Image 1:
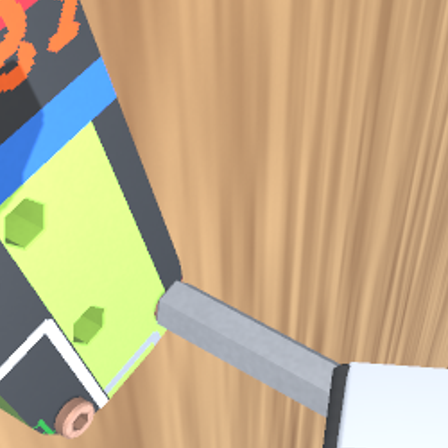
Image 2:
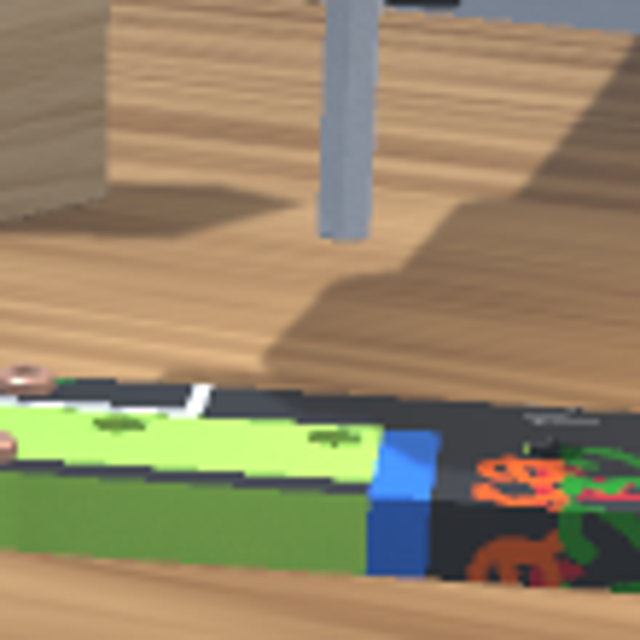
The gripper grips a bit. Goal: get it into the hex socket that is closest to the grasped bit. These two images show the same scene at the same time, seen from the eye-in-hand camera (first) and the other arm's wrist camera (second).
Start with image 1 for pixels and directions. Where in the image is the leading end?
(171, 302)

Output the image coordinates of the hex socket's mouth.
(26, 224)

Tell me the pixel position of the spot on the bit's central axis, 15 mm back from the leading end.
(279, 361)

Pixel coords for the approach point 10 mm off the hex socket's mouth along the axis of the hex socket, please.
(89, 258)

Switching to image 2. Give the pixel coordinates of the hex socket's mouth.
(334, 436)

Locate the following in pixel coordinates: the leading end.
(343, 235)

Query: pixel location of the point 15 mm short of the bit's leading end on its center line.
(349, 94)

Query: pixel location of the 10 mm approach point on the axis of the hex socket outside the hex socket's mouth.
(338, 347)

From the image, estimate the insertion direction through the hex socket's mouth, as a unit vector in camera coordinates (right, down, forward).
[-0.03, 0.94, 0.34]

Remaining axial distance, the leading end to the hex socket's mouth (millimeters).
22.3 mm

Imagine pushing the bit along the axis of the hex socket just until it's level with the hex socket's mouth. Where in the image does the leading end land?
(334, 436)

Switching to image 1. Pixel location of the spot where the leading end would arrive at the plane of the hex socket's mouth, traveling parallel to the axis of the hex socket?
(26, 223)
